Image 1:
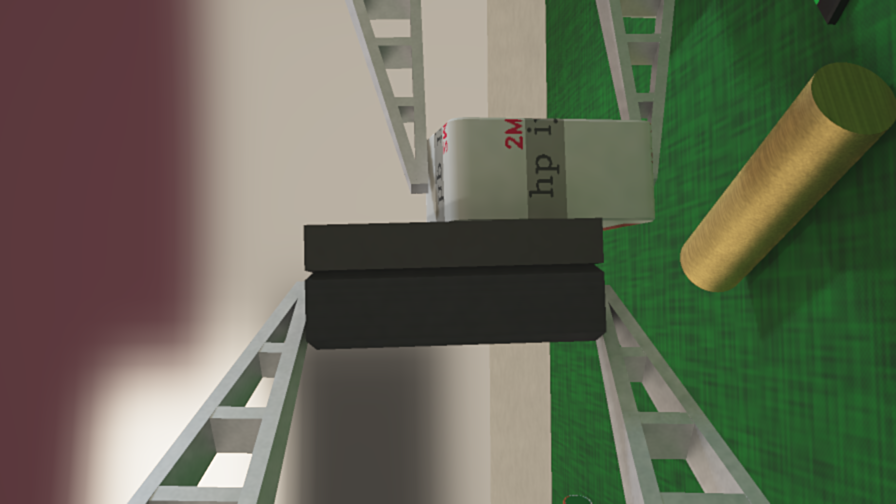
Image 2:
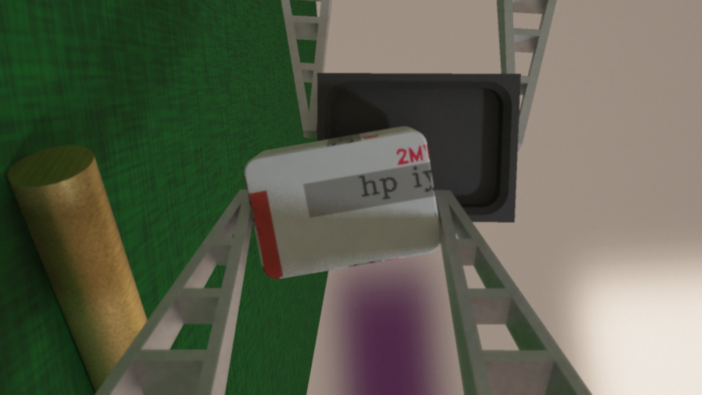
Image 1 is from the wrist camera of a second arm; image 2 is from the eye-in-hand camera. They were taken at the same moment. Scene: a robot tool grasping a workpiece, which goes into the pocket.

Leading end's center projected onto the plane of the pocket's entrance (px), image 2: (343, 193)

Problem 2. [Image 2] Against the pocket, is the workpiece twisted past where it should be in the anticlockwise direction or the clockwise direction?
anticlockwise

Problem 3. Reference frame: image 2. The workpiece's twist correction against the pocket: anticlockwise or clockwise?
The twist correction is clockwise.
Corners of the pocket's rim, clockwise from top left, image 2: (331, 87), (505, 88), (501, 208), (331, 207)
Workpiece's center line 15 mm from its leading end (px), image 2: (343, 201)
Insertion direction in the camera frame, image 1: [0.03, 1.00, -0.05]
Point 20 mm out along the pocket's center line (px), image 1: (446, 138)
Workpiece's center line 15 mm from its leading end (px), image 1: (534, 163)

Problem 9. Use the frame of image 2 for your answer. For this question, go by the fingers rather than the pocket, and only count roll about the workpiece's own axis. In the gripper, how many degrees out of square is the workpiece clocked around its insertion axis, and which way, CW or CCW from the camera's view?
10° CCW

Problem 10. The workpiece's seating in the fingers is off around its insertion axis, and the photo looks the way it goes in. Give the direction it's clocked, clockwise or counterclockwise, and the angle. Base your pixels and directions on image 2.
counterclockwise, 10°
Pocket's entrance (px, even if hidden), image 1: (448, 229)
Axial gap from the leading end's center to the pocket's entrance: 1 mm
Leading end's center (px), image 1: (536, 227)
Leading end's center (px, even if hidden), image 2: (343, 193)

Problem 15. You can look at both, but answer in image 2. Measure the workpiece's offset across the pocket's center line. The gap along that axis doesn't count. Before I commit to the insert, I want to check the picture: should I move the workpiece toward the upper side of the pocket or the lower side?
Move it toward the upper side in the picture.

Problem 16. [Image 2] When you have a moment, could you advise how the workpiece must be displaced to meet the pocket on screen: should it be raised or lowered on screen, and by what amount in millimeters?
Raised, 13 mm
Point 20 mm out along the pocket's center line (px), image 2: (425, 155)
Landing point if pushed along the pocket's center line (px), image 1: (536, 231)
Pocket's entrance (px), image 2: (417, 148)
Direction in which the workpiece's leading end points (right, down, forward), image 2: [-0.01, -0.15, 0.99]

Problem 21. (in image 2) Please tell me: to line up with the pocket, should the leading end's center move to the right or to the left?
Right

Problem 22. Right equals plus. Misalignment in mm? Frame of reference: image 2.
-21 mm
